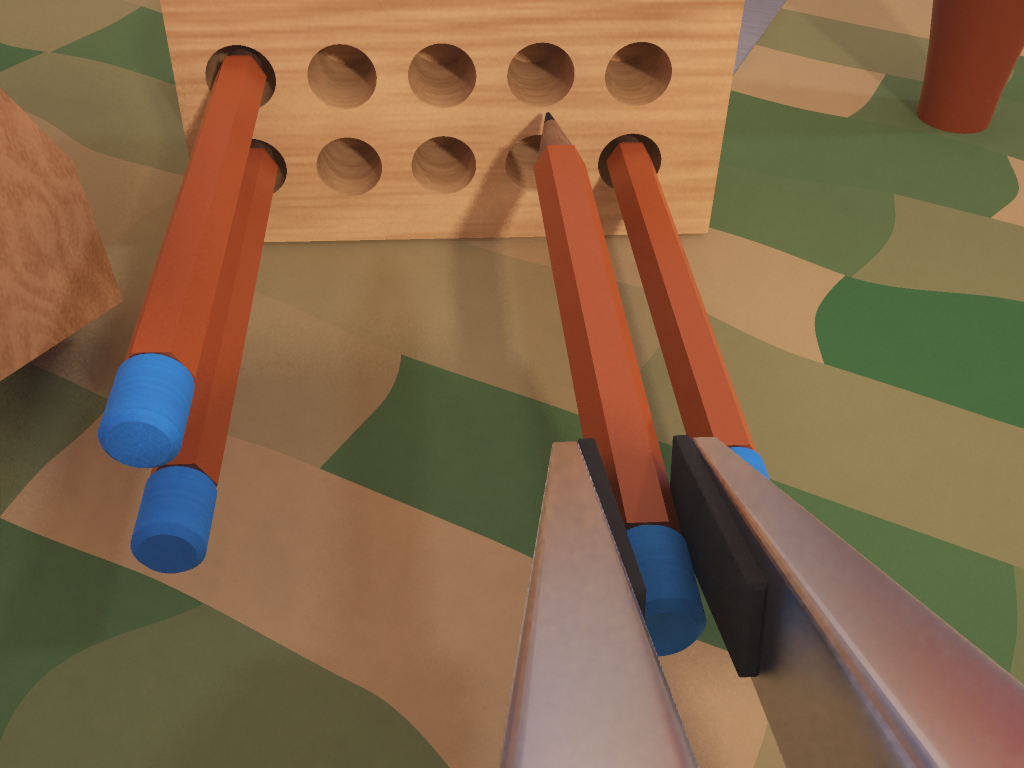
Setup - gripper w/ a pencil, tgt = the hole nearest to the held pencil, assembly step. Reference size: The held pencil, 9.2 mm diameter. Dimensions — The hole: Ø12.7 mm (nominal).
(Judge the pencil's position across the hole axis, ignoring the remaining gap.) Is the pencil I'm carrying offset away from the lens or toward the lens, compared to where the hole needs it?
It's offset away from the lens.
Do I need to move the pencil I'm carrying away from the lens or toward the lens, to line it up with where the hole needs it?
I need to move it toward the lens.
